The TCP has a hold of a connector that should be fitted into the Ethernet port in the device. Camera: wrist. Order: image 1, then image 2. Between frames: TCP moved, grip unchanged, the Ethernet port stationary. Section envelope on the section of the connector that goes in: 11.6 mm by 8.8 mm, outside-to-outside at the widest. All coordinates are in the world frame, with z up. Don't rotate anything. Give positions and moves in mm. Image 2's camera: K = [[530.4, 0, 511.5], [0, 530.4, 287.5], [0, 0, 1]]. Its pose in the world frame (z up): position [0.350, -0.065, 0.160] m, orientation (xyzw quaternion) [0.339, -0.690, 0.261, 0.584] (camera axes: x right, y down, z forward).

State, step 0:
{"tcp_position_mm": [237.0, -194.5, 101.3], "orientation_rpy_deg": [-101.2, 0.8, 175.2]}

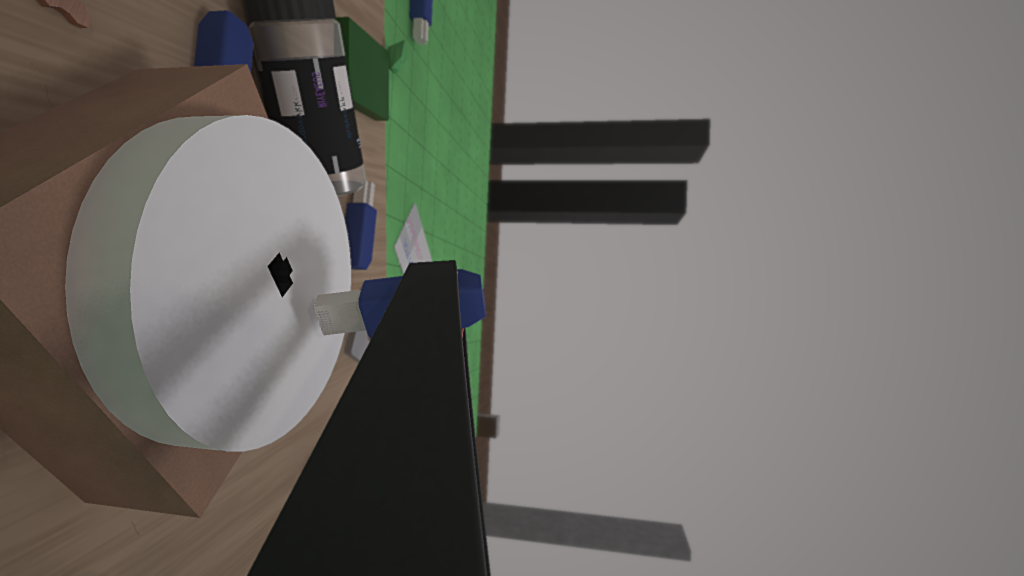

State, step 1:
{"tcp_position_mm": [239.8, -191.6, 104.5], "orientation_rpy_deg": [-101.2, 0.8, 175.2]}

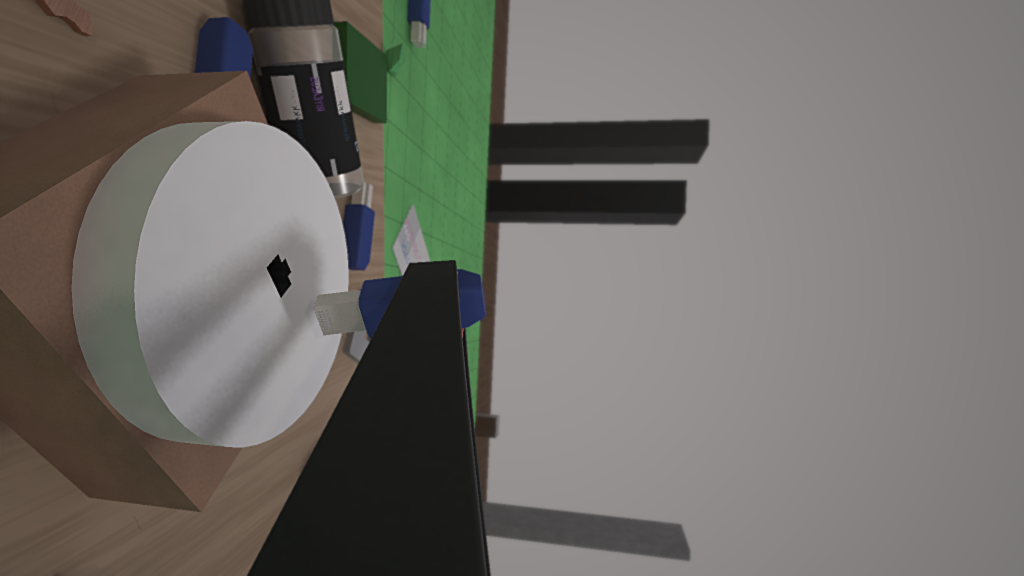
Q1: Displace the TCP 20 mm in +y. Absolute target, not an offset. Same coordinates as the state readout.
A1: [239.8, -171.6, 104.5]

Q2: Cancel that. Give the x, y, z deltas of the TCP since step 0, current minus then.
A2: [2.8, 2.9, 3.2]

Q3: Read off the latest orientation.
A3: [-101.2, 0.8, 175.2]

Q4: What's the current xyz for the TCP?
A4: [239.8, -191.6, 104.5]
